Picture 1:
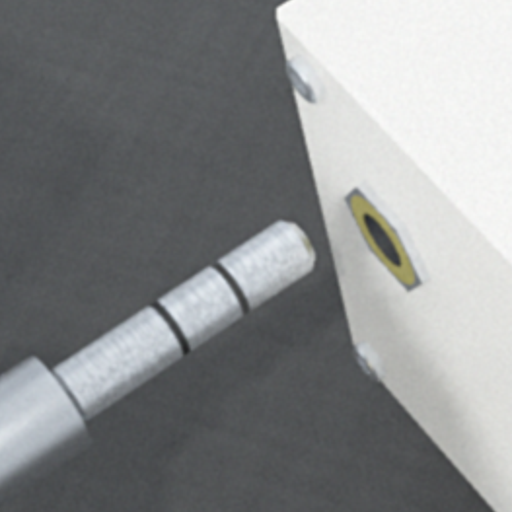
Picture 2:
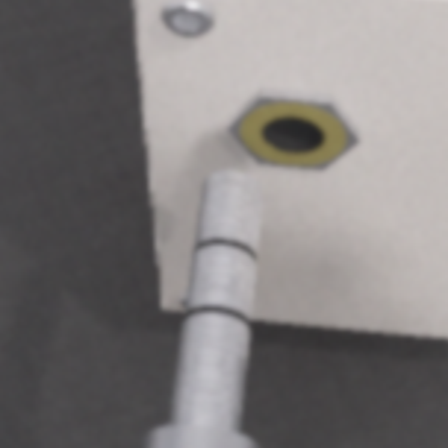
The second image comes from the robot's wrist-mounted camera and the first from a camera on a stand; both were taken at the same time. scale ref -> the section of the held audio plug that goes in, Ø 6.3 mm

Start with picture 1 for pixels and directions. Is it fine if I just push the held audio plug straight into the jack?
No. Swing the held audio plug's rear end 2 deg farther from the camera, pivoting on its tip. Shift the held audio plug 5 mm down in the image and 3 mm closer to the camera. Then slide it straight in.

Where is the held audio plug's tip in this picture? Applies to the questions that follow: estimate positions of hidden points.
x=302, y=240

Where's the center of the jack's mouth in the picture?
x=382, y=240

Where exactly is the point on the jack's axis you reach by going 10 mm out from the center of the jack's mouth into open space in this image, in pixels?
x=305, y=291

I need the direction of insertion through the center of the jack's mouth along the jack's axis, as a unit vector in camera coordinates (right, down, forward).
[0.77, -0.52, 0.37]

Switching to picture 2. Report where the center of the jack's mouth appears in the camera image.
x=293, y=135

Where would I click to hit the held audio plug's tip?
x=233, y=181

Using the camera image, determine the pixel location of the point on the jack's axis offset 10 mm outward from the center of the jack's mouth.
x=284, y=214

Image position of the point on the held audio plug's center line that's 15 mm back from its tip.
x=218, y=307

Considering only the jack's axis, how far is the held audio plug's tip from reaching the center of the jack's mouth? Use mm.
7 mm

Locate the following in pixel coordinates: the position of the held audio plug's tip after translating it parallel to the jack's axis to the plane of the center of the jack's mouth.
x=241, y=130

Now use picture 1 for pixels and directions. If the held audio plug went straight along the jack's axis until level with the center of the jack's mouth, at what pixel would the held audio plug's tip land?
x=352, y=207
